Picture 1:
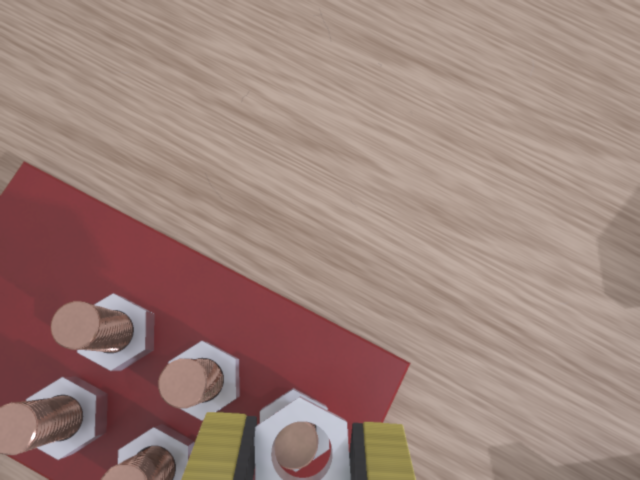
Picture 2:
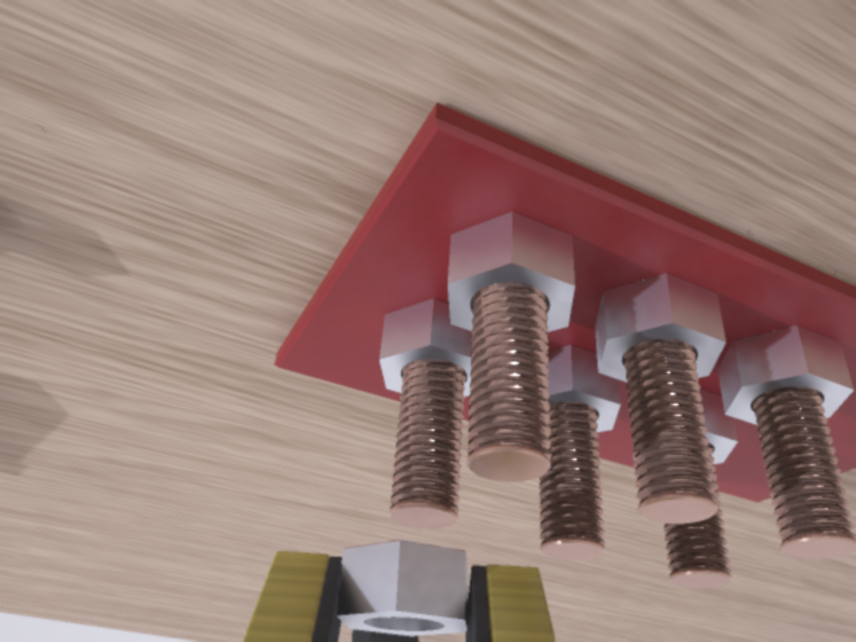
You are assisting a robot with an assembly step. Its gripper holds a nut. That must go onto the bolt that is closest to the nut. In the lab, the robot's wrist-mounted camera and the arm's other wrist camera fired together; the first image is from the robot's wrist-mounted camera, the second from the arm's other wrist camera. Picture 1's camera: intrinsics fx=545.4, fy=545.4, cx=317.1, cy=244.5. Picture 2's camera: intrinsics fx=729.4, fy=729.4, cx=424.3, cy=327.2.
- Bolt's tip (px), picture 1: (293, 443)
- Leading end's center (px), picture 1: (302, 447)
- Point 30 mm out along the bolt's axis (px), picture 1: (292, 467)
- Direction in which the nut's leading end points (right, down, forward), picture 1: [-0.01, 0.24, 0.97]
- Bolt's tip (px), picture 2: (423, 518)
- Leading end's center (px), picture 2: (407, 557)
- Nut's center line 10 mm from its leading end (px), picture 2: (404, 623)
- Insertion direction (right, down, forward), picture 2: [0.07, -0.84, 0.54]
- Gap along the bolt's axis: 6.6 mm
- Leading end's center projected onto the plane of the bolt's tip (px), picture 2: (411, 517)
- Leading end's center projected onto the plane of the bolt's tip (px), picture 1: (302, 443)
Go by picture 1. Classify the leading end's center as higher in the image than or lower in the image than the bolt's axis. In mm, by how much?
0.0 mm
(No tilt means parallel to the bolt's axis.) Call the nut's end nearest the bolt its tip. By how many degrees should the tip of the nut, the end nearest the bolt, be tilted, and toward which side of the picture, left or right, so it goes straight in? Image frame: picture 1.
2° to the left
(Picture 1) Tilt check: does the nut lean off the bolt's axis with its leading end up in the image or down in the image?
Down
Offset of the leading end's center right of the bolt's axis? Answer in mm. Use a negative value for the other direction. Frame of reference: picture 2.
-2.1
